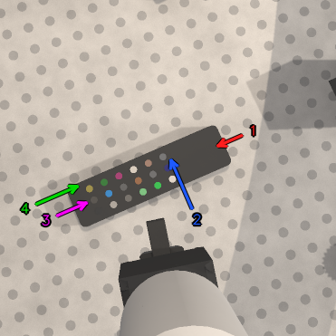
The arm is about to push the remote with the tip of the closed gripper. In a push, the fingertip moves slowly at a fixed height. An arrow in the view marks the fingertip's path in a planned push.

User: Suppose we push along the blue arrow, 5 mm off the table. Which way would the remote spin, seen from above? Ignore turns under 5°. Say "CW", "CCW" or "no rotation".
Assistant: CCW
